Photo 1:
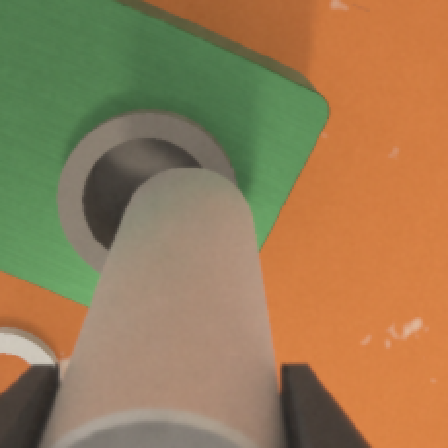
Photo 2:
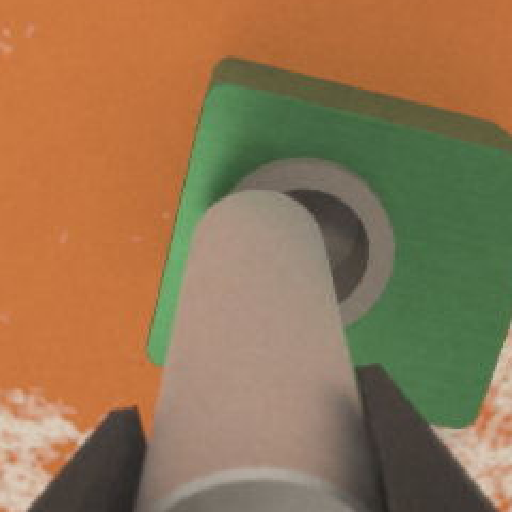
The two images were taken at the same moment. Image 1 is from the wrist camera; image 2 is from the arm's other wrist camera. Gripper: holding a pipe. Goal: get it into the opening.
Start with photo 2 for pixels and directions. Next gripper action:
Shift the pipe 8.7 mm right and 3.0 mm away from the camera. Then push it straight in.
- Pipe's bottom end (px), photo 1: [188, 231]
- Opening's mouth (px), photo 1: [147, 202]
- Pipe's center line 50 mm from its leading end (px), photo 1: [178, 329]
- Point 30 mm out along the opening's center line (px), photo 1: [134, 245]
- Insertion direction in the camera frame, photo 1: [0.00, -0.48, 0.88]
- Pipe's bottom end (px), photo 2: [257, 254]
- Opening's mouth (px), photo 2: [303, 253]
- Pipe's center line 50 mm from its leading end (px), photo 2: [258, 367]
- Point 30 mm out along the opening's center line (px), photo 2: [311, 309]
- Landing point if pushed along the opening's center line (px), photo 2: [257, 242]
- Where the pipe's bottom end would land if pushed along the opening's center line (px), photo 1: [189, 220]
